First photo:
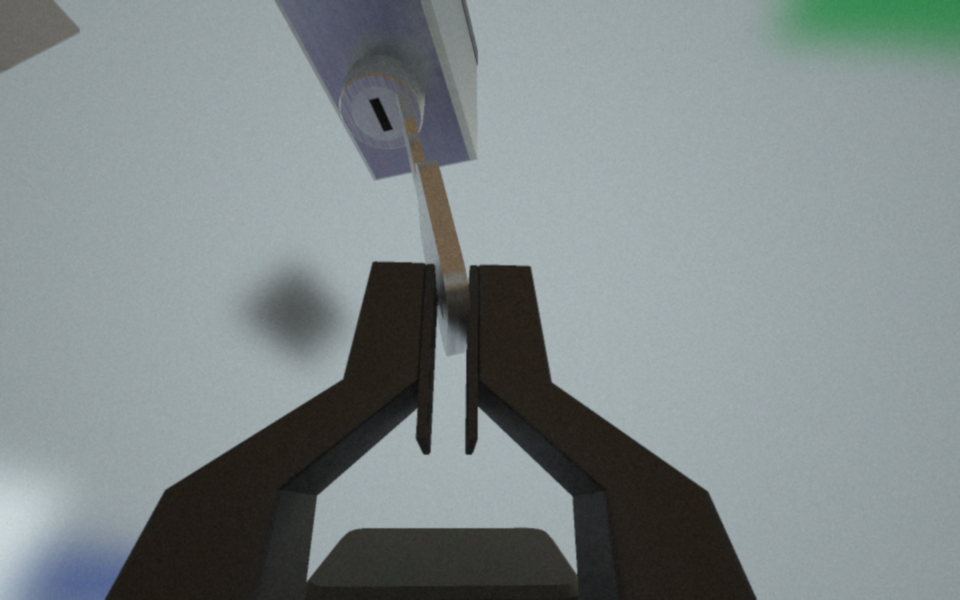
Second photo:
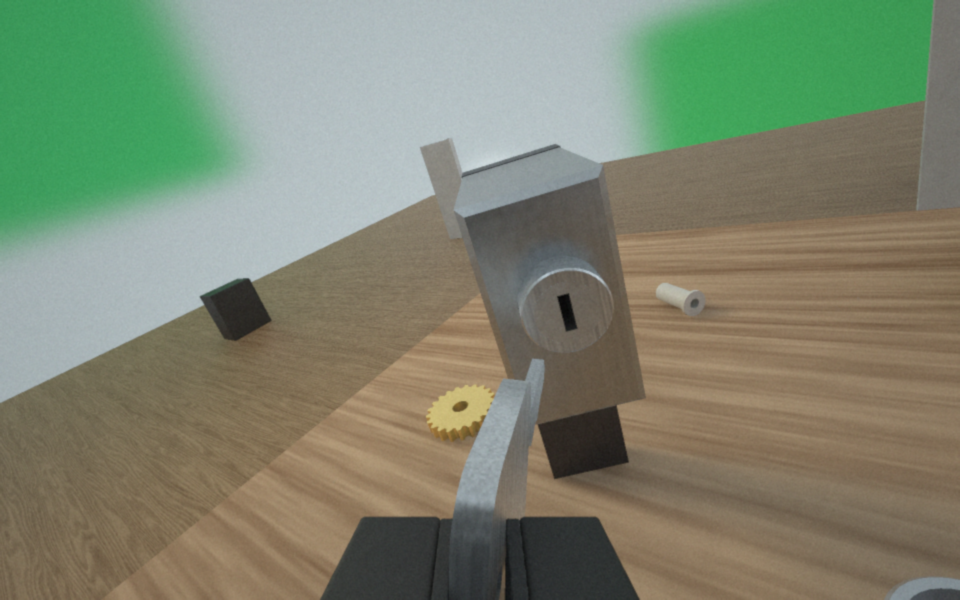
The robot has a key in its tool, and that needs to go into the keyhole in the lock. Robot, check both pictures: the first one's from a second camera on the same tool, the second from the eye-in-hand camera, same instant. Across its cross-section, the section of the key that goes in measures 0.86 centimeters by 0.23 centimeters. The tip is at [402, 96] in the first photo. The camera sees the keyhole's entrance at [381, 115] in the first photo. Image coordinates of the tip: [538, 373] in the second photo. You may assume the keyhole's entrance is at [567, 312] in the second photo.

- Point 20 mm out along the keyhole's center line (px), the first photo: [370, 167]
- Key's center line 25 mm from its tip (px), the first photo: [422, 183]
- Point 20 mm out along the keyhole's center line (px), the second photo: [588, 359]
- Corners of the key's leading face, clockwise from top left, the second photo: [533, 366], [544, 367], [543, 379], [532, 378]
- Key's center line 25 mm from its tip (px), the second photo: [521, 437]
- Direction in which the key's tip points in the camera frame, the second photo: [0.23, -0.25, 0.94]
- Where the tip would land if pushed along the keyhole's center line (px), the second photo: [534, 353]
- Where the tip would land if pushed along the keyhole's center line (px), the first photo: [405, 76]

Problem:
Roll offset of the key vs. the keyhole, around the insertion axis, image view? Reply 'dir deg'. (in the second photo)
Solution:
cw 17

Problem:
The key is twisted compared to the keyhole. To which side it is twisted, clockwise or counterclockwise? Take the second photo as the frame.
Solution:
Clockwise

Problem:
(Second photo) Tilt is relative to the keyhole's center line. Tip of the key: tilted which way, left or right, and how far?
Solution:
10° to the right

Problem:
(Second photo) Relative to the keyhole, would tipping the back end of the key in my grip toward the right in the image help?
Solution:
Yes

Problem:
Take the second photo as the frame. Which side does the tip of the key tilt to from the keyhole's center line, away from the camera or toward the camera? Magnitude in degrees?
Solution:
Away, 12 degrees

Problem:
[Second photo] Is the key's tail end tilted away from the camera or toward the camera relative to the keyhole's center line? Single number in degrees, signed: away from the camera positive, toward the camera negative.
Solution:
-12

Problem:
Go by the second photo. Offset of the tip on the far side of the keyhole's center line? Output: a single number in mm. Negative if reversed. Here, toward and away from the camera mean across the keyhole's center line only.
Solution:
7

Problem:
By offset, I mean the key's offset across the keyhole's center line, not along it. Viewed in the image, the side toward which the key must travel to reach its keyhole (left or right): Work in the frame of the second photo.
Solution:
Right

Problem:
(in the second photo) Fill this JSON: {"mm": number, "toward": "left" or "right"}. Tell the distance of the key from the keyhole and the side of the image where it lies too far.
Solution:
{"mm": 10, "toward": "left"}
